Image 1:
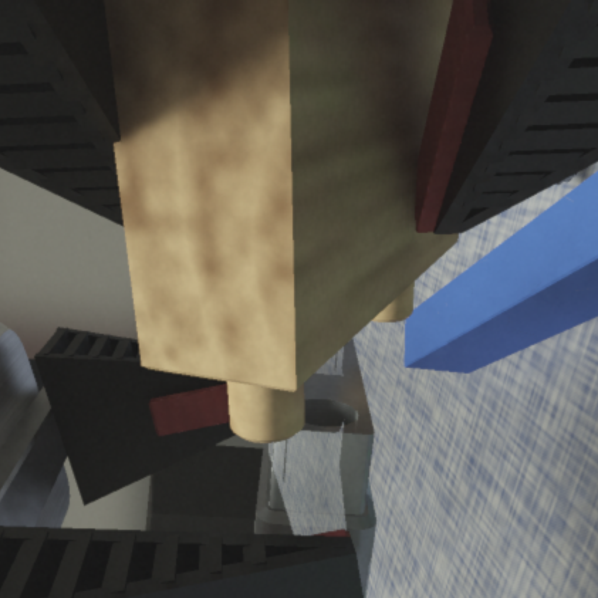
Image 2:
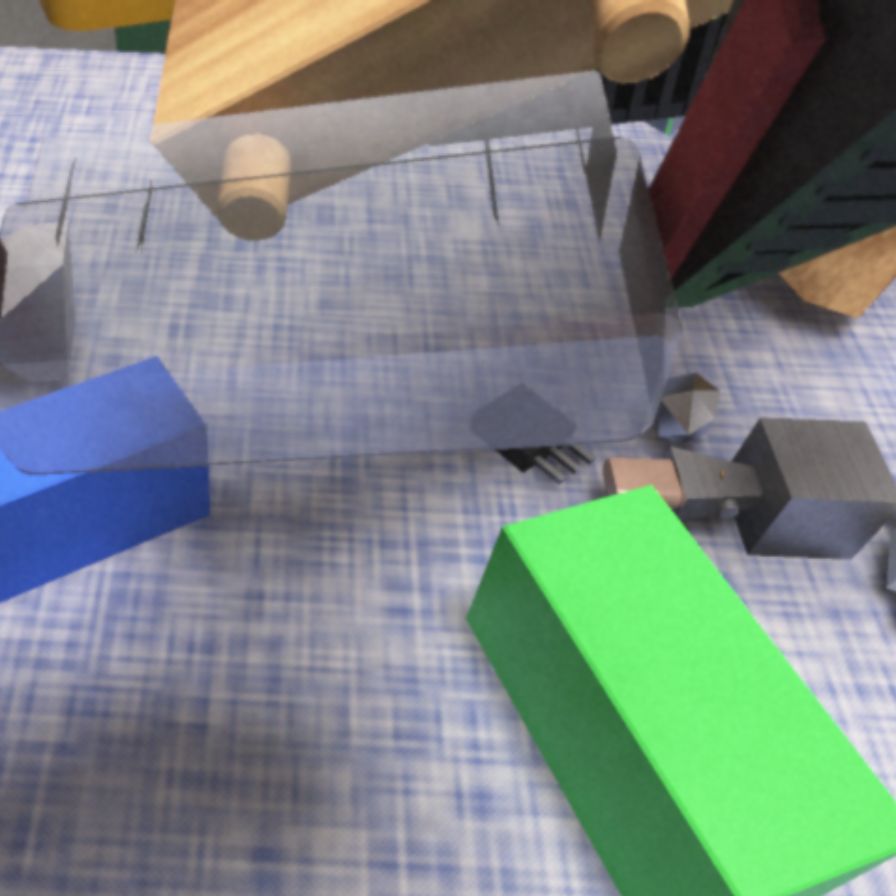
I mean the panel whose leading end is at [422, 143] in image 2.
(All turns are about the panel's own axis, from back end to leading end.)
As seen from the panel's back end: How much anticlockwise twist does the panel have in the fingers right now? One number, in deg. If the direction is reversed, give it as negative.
-23
